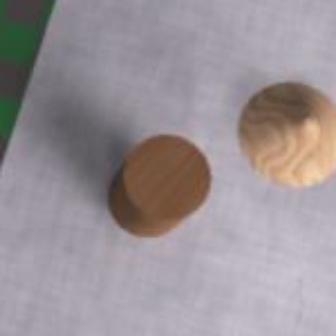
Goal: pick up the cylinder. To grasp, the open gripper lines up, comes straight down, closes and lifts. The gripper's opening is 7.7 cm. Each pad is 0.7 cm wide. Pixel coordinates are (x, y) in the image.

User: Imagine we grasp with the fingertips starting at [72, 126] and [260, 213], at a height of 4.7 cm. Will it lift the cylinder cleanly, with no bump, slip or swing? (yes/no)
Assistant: no
